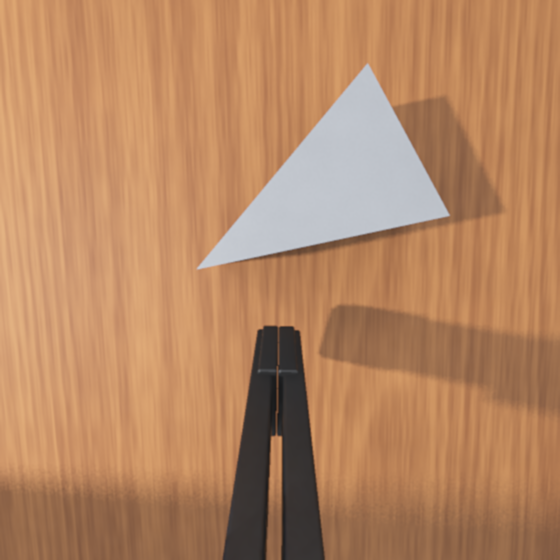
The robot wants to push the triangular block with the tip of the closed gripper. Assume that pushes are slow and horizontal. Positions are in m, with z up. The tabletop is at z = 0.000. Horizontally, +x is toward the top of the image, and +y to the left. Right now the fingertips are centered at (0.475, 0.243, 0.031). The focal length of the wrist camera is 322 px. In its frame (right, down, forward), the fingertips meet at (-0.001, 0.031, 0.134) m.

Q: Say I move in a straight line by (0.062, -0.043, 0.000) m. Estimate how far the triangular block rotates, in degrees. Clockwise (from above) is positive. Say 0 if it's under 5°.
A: -21

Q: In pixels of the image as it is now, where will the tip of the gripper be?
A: (386, 202)

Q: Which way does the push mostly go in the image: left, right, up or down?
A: up
